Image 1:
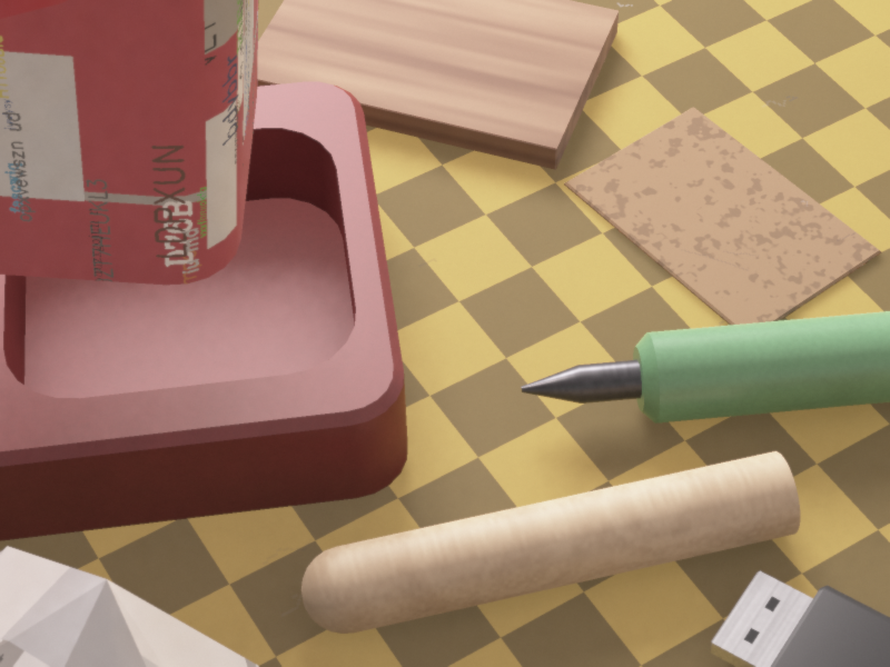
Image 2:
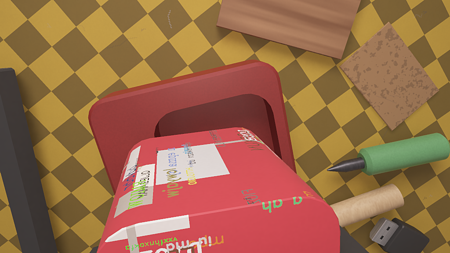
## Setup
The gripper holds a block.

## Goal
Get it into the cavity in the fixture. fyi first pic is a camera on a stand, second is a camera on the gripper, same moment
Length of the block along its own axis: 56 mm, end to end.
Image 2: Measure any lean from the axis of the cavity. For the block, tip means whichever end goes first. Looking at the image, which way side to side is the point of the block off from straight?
Left
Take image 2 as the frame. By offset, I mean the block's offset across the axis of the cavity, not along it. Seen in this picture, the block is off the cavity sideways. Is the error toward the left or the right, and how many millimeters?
Toward the left, 10.5 mm
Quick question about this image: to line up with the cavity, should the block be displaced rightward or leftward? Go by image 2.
It should be displaced rightward.
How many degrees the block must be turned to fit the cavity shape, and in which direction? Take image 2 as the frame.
8° counterclockwise
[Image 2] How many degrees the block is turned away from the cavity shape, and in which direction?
8° clockwise
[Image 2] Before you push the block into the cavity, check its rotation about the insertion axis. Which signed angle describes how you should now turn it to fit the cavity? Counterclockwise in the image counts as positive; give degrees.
+8°
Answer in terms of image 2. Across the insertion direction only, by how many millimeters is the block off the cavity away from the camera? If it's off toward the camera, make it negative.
+3.4 mm
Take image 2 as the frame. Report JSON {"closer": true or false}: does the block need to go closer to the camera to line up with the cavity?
{"closer": true}
